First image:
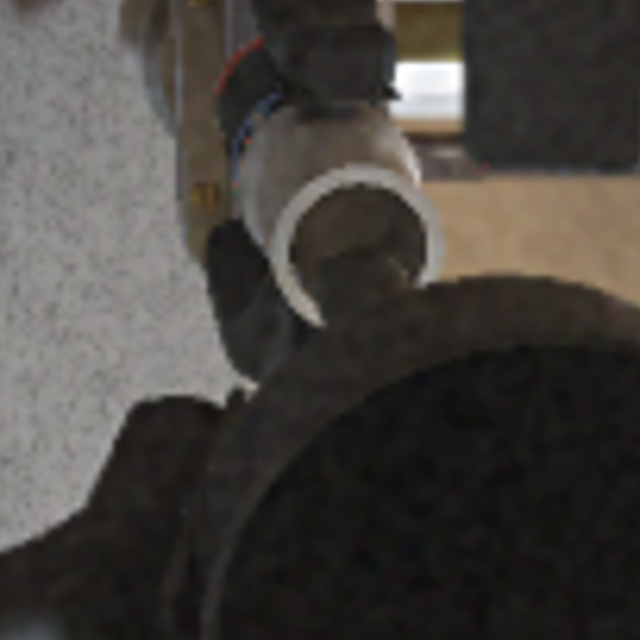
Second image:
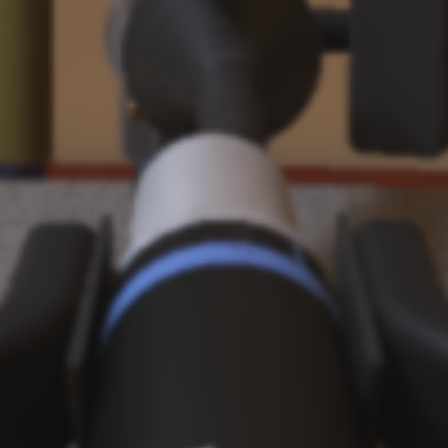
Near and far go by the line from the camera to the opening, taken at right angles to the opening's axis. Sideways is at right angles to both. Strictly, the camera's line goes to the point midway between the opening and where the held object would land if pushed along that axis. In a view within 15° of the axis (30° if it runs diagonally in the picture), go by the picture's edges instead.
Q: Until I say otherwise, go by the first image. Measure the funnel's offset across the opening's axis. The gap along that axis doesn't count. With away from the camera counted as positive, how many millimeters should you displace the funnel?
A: 4.7 mm
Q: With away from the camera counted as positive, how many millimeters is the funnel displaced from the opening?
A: -4.7 mm
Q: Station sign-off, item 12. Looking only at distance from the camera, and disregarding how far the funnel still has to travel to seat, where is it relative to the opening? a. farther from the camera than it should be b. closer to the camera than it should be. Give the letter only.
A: b
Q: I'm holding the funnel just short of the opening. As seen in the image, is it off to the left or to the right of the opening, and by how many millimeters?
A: To the left, 1.4 mm
